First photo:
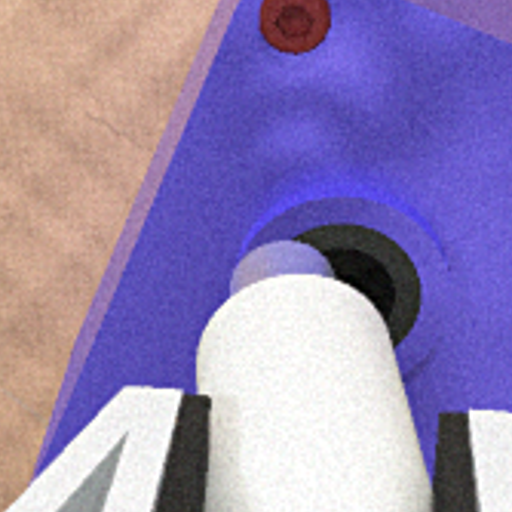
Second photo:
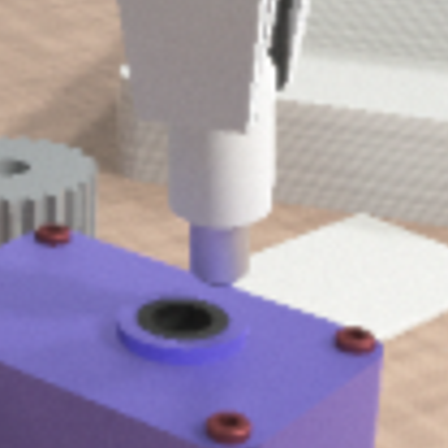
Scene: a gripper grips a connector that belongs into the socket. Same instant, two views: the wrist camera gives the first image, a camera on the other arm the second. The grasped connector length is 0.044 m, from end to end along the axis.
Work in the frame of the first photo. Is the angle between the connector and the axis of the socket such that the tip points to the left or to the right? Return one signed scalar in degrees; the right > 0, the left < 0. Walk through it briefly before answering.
Tip at (281, 281)
30 mm back along its center line: (313, 477)
If it were straight, that would be at (266, 474)
The difference has a component of 46.9 px to the right
At about 13.1 px/mm, that's 46.9 / 13.1 = 3.6 mm
Its back end leans asin(3.6 / 30) = 7° that way, so its tip points to the left
So: -7
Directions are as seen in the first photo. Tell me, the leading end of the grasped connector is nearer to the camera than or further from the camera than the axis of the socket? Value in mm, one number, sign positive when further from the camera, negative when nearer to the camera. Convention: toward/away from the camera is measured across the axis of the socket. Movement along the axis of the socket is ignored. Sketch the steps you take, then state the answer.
The first photo: tip at (281, 281), socket at (341, 295)
The second photo: tip at (219, 275), socket at (182, 318)
Let g be the gap along the axis, d the offset away from the first photo's camera, and s the offset to the right in the first photo
s ≈ -5.9 mm
In the first photo it looks -1.3 mm out along the axis: 0.49 g + 0.87 d + 0.03 s = -1.3
In the second photo it looks 7.4 mm out along the axis: 0.89 g + 0.11 d - 0.43 s = 7.4
Solving: g = 6.0 mm, d = -4.7 mm
So: -4.7
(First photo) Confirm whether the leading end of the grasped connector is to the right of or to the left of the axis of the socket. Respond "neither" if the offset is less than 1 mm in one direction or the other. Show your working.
Tip at (281, 281), socket at (341, 295)
Gap along the axis ≈ 6.0 mm
Pushed straight in, it lands at (284, 251)
Its miss has a component of 59.7 px to the left
Scale that way ≈ 10.05 px/mm
Offset = 59.7 / 10.05 = 5.9 mm
So: Left
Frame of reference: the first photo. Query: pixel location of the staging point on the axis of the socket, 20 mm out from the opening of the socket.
(341, 410)
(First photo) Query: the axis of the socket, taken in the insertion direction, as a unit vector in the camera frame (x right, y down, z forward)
[0.01, -0.31, 0.95]
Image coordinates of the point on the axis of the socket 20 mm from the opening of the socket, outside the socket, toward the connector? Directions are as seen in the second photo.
(186, 207)
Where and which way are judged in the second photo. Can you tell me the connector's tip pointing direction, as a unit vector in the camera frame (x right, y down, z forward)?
[0.02, 0.87, 0.50]
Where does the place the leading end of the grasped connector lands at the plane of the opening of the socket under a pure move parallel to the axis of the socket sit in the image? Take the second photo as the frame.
(217, 307)
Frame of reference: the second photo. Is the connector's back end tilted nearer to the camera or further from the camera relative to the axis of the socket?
Nearer
